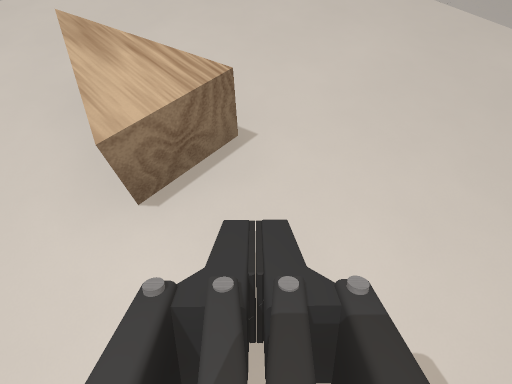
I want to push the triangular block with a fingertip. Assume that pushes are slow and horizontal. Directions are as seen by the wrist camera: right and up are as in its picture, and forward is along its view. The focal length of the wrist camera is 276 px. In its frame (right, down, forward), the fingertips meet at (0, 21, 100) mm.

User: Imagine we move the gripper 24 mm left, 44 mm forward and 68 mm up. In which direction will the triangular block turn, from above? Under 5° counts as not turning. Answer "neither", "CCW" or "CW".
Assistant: CCW

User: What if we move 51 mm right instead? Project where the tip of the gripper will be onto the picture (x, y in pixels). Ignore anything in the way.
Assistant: (395, 248)
